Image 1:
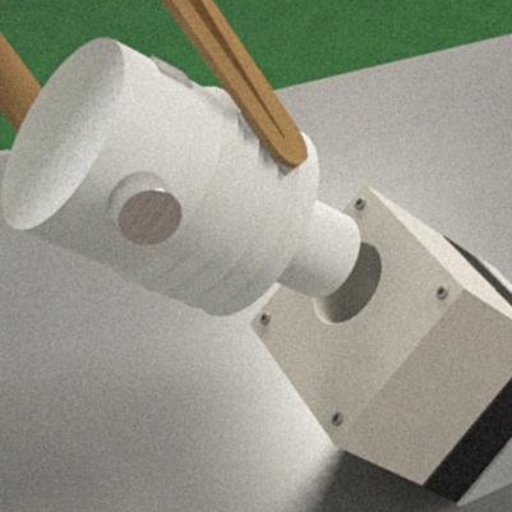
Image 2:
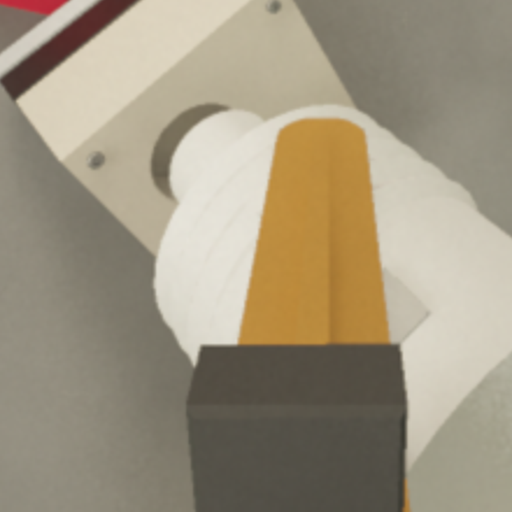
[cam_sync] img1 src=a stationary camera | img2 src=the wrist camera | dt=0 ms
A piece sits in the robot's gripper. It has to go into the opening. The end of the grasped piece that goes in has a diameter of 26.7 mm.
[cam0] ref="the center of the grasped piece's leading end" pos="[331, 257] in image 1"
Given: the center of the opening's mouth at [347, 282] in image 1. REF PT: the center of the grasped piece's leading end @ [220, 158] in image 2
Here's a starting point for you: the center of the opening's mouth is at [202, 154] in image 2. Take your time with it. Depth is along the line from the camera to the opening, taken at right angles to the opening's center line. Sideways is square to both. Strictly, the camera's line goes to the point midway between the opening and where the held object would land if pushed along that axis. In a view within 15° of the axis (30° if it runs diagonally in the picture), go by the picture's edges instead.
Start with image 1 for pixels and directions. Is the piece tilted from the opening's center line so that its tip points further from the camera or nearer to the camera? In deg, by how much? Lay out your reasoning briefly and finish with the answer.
Tip at [331, 257]
50 mm back along its center line: [190, 191]
If it were straight, that would be at [205, 181]
The difference has a component of 8.2 px further from the camera
At about 1.98 px/mm, that's 8.2 / 1.98 = 4.1 mm
Its rear end leans asin(4.1 / 50) = 5° that way, so its tip points nearer to the camera
So: Nearer, 5°
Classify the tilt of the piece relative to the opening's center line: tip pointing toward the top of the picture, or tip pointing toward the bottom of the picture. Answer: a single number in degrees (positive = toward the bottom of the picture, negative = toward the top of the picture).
-5
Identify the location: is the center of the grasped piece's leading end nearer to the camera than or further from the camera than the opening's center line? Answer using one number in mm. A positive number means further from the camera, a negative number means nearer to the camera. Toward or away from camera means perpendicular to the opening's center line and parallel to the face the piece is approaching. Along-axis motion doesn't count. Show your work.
Image 1: tip at [331, 257], opening at [347, 282]
Image 2: tip at [220, 158], opening at [202, 154]
Let g be the gap along the axis, d the offset away from image 1's camera, and s the offset downward in image 1
s ≈ -4.0 mm
In image 1 it looks 7.8 mm out along the axis: 0.78 g + 0.62 d = 7.8
In image 2 it looks -2.0 mm across the axis (down is positive): 1.0 d - 0.08 s = -2.0
Solving: g = 11.8 mm, d = -2.3 mm
So: -2.3
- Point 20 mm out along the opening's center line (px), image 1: [301, 255]
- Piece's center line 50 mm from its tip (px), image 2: [346, 294]
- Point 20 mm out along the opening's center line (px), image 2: [241, 188]
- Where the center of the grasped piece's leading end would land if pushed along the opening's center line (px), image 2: [198, 139]
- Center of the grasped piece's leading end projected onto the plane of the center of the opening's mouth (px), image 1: [358, 273]
